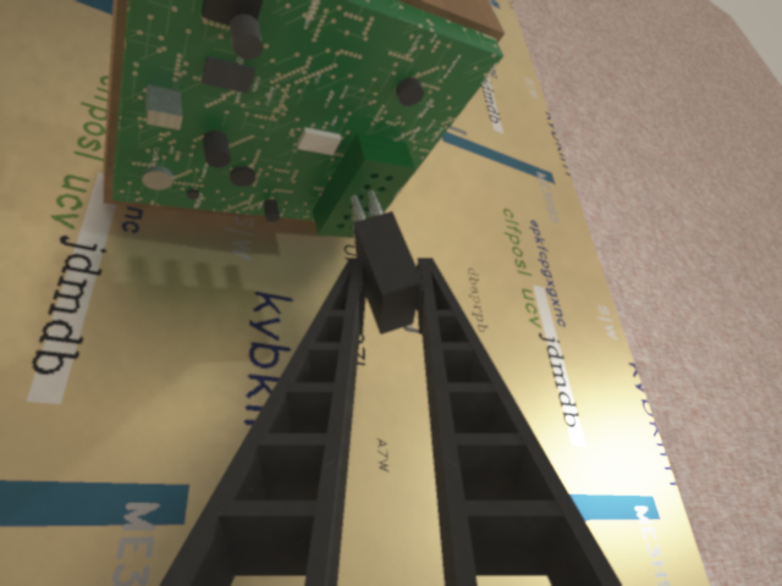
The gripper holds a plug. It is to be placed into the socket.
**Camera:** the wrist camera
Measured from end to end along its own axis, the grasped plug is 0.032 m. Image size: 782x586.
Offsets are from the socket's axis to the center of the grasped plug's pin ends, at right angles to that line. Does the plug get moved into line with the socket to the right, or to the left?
right
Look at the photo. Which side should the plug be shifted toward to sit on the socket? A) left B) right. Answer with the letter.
B
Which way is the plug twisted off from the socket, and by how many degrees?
Counterclockwise, 27°
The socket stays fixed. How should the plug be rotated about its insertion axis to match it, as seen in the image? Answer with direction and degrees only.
clockwise 27 degrees
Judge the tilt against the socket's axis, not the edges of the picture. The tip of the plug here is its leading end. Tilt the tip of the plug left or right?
Right
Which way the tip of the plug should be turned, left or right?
It should be turned to the right.
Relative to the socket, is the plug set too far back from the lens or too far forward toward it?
Too far forward toward the lens, 2 mm.
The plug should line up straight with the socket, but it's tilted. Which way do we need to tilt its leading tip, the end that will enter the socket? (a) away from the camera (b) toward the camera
a
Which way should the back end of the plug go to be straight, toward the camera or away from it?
Toward the camera, by 3°.
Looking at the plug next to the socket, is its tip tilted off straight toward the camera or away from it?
Its tip is tilted off toward the camera.
